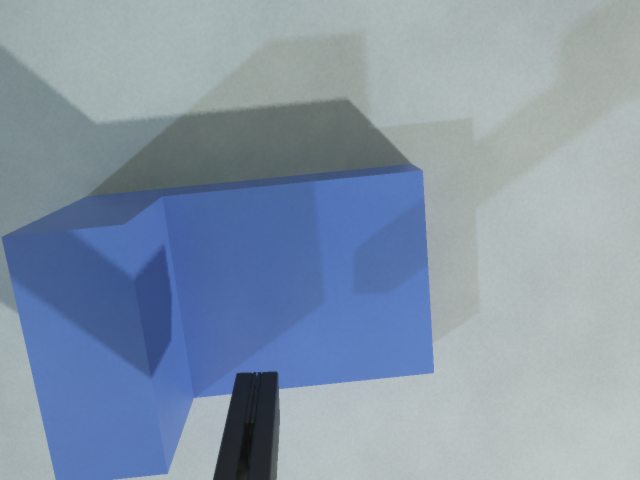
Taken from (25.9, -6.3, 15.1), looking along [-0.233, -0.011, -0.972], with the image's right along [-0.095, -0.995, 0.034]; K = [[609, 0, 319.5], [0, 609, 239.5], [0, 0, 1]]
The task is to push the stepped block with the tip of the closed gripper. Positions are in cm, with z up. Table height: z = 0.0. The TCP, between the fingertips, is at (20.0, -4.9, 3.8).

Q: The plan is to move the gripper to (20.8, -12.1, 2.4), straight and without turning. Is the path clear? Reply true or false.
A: true

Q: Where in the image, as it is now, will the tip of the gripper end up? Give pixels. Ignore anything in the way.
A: (578, 301)

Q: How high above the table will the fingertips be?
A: 2.4 cm
